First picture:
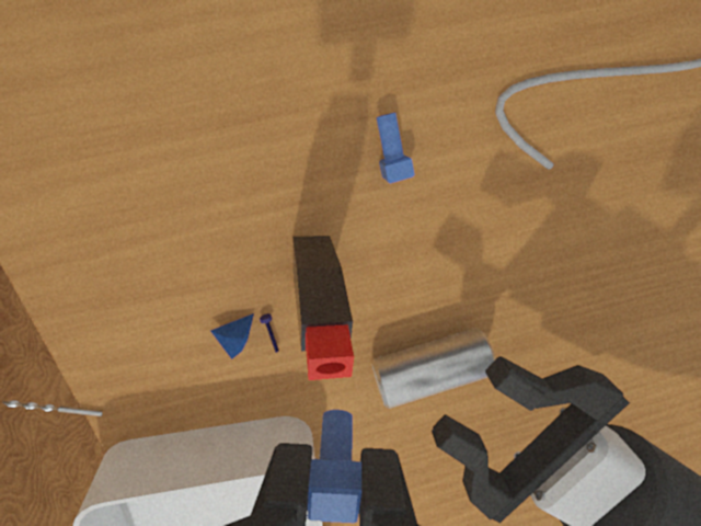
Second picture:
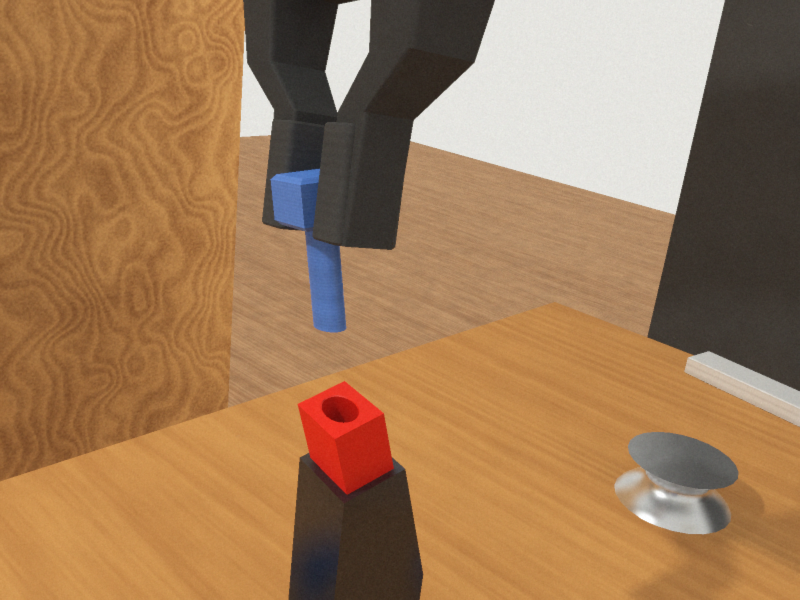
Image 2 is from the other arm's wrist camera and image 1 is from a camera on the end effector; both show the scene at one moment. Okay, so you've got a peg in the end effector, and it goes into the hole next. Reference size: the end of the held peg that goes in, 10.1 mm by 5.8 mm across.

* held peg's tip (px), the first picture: (337, 415)
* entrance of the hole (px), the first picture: (331, 368)
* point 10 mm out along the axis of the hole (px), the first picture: (334, 391)
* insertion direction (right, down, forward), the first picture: [-0.15, -0.63, 0.76]
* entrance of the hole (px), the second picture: (339, 408)
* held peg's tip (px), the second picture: (329, 326)
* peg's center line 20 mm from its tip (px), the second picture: (321, 233)
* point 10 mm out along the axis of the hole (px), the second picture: (332, 372)
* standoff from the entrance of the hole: 20.9 mm
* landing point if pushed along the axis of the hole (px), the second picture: (345, 404)
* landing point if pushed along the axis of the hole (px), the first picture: (330, 365)
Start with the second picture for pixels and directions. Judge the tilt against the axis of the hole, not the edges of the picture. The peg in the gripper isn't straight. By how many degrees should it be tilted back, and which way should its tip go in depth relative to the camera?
14°, tip away from the camera
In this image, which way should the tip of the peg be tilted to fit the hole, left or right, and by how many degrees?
Right, 6 degrees
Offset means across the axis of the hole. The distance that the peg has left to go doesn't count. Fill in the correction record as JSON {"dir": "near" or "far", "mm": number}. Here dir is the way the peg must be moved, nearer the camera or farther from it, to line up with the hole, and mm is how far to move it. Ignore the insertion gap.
{"dir": "near", "mm": 0.9}
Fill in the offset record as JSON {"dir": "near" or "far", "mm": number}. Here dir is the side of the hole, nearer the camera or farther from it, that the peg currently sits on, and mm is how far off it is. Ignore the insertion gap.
{"dir": "far", "mm": 0.9}
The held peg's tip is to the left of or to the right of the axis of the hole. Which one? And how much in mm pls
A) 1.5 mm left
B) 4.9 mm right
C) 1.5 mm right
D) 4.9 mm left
C
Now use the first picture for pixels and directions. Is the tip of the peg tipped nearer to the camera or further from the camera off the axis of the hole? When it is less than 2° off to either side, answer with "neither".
further
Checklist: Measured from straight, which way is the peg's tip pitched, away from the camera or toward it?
The tip is pitched 13° away from the camera.
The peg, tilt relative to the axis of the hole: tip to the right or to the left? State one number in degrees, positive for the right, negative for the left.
8
